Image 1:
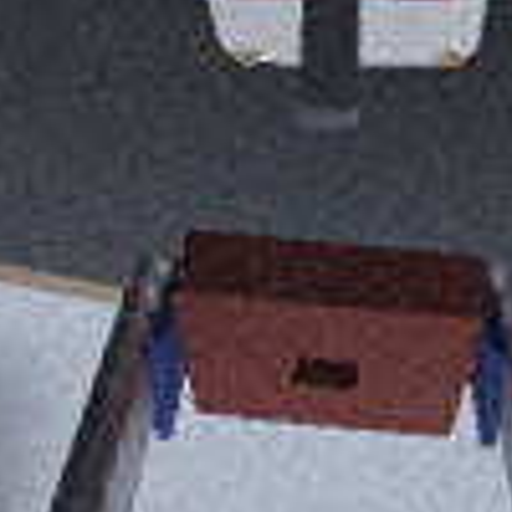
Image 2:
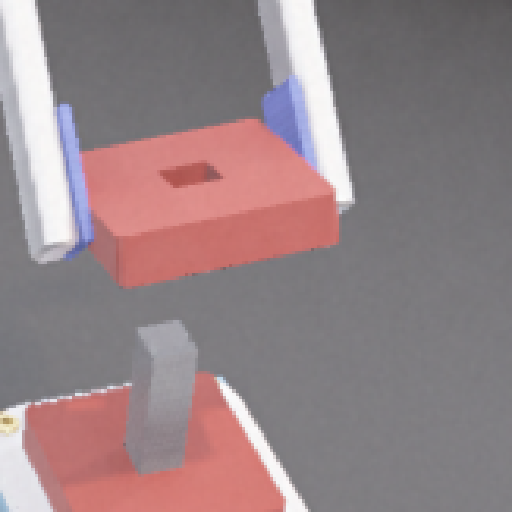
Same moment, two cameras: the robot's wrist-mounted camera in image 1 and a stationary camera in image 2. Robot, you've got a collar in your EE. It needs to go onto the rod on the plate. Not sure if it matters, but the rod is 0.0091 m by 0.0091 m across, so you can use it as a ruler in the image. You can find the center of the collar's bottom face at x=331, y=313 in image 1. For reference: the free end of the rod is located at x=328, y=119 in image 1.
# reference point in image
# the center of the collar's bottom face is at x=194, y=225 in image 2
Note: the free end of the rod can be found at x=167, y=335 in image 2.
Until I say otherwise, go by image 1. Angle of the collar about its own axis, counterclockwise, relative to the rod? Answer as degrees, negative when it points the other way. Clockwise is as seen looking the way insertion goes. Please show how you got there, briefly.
Across its leading end, its midline runs from x=194, y=299 to x=469, y=325
Matched to the rod, that would run from x=194, y=302 to x=469, y=322
So it's rolled about 3° clockwise
=> -3
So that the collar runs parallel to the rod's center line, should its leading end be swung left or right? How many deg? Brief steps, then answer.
Leading end at x=331, y=313
10 mm back along its center line: x=324, y=373
If it were straight, that would be at x=329, y=379
The difference has a component of 5.0 px left
At about 6.86 px/mm, that's 5.0 / 6.86 = 0.7 mm
Its back end leans asin(0.7 / 10) = 4° that way, so its leading end points right
=> left, 4°
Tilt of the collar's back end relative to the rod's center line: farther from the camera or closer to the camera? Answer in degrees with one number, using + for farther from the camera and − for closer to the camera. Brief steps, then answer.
If it were straight, the collar would be seen about 79° from end-on
It's seen about 62° from end-on
Its back end leans 79 - 62 = 17° closer to the camera, so its leading end points farther from the camera
=> -17
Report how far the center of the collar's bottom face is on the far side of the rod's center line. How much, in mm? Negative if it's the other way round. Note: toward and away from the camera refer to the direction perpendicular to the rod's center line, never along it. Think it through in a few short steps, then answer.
Image 1: leading end at x=331, y=313, rod at x=328, y=119
Image 2: leading end at x=194, y=225, rod at x=167, y=335
Let g be the gap along the axis, d the offset away from image 1's camera, and s the offset to the right in image 1
s ≈ 1.2 mm
In image 1 it looks 28.8 mm out along the axis: 0.94 g + 0.35 d = 28.8
In image 2 it looks 20.5 mm out along the axis: 0.76 g - 0.59 d + 0.25 s = 20.5
Solving: g = 29.3 mm, d = 3.5 mm
=> +3.5
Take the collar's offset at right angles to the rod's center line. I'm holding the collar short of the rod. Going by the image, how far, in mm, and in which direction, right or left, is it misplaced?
1.2 mm, right
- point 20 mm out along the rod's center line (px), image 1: x=325, y=246
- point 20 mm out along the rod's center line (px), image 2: x=176, y=253
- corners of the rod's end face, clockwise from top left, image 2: x=142, y=326, x=178, y=320, x=192, y=344, x=156, y=351
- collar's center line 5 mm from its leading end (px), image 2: x=192, y=199
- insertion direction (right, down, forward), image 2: [-0.06, 0.78, 0.62]
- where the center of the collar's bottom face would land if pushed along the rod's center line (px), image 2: x=179, y=347
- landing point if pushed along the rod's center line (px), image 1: x=336, y=128
